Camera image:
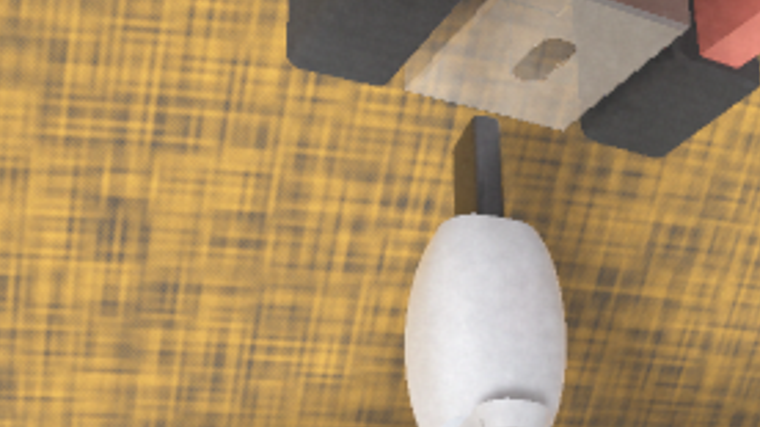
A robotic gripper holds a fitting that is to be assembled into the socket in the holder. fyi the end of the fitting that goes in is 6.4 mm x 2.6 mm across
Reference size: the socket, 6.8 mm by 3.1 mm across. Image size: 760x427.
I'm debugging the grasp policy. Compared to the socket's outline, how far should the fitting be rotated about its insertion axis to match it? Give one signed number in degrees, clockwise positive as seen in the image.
8°

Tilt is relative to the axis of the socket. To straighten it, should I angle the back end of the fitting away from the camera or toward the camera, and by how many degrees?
Away from the camera, 7 degrees

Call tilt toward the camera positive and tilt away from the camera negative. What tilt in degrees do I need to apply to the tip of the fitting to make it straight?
+7°

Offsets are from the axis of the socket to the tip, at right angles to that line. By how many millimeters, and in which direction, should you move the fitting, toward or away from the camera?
9.8 mm toward the camera

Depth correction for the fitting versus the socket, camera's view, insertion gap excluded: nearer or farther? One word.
nearer

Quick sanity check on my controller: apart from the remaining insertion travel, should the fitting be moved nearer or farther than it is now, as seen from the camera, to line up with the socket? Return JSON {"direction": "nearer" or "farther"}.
{"direction": "nearer"}

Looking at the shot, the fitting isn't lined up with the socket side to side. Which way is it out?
Left

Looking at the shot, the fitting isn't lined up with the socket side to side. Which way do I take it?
Right
